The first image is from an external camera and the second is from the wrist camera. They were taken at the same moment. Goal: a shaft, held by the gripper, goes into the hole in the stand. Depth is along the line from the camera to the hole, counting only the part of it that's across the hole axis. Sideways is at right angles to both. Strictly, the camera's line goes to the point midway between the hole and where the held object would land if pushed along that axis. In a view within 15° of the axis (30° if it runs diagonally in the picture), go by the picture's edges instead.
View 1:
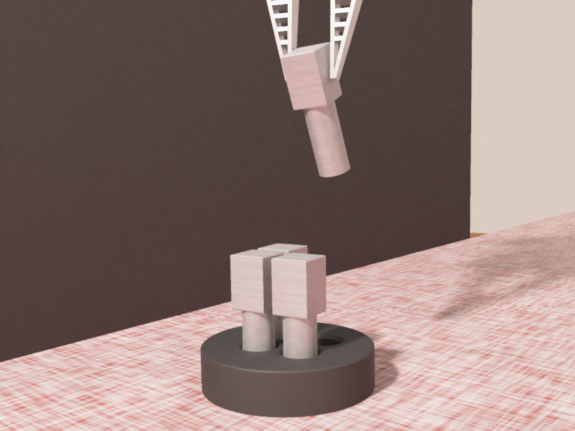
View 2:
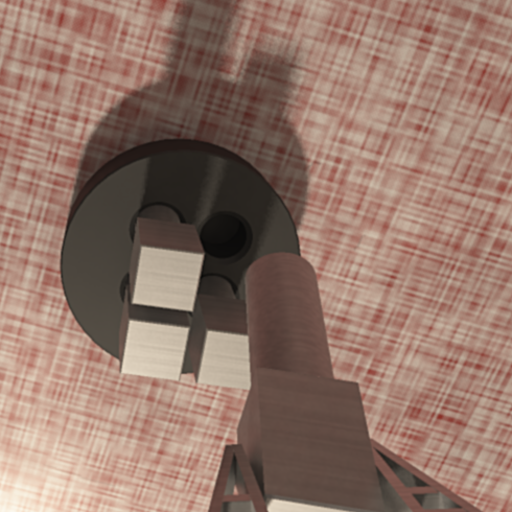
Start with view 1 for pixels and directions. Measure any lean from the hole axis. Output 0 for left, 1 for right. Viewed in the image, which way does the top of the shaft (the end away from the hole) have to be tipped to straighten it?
1

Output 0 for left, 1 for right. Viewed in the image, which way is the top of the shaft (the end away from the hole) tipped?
0

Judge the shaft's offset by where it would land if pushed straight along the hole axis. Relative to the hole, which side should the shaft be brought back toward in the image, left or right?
Left

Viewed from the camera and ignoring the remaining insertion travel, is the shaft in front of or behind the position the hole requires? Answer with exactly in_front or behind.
behind

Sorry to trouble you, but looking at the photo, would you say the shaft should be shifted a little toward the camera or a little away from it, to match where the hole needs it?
toward

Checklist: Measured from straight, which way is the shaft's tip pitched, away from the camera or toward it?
The tip is pitched 15.7° away from the camera.

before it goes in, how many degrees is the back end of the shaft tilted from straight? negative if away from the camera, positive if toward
+15.7°
